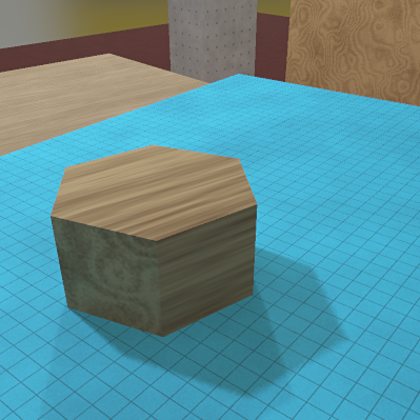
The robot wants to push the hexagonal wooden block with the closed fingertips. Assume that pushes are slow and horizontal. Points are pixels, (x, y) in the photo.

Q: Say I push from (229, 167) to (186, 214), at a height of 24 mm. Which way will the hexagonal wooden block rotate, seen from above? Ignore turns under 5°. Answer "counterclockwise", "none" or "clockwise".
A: clockwise
